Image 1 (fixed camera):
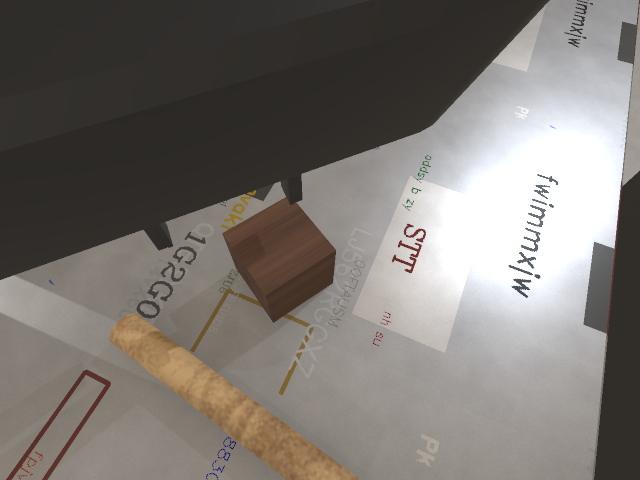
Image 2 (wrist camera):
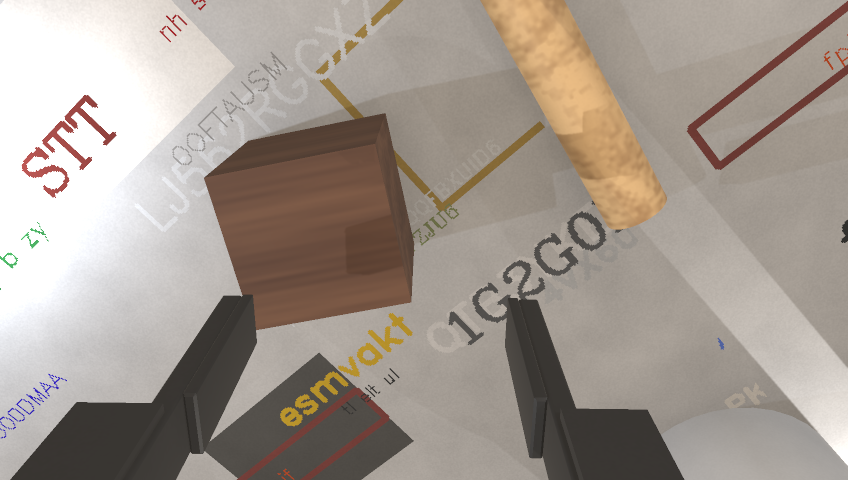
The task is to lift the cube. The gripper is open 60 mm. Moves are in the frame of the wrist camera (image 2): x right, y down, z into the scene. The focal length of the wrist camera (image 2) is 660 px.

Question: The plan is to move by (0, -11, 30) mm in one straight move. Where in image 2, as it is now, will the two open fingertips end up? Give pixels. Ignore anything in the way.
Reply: (282, 266) and (493, 269)

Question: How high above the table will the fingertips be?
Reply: 38 mm

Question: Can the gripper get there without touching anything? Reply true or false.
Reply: false

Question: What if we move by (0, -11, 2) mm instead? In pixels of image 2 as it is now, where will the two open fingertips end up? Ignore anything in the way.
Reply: (257, 274) and (505, 277)

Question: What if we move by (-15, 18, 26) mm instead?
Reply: (226, 371) and (441, 374)
